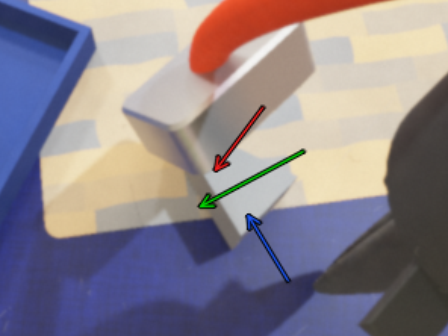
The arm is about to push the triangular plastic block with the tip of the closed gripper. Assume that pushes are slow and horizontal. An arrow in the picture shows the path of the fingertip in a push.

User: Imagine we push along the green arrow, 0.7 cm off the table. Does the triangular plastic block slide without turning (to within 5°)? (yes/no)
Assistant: no
